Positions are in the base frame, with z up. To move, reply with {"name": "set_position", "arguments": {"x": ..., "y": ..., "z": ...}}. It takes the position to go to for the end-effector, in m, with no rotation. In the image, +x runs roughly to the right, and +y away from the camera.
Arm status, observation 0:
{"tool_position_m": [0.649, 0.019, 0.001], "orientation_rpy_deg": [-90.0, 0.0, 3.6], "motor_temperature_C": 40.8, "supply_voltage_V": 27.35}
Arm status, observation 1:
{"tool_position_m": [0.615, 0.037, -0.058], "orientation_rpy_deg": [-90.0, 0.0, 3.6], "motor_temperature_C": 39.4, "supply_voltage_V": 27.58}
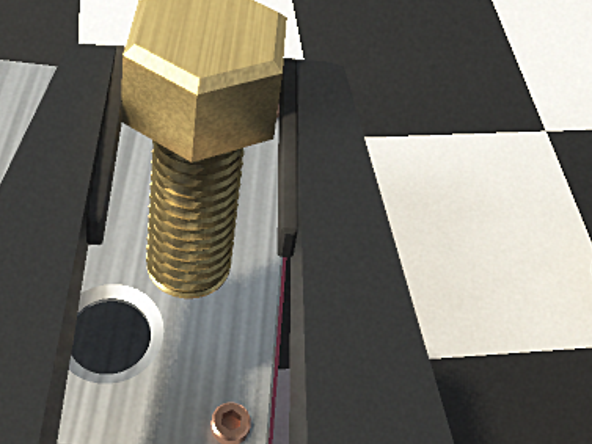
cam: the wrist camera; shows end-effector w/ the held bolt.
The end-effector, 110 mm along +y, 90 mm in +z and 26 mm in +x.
{"name": "set_position", "arguments": {"x": 0.641, "y": 0.147, "z": 0.032}}

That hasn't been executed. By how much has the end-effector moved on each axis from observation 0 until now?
[-0.034, 0.018, -0.059]
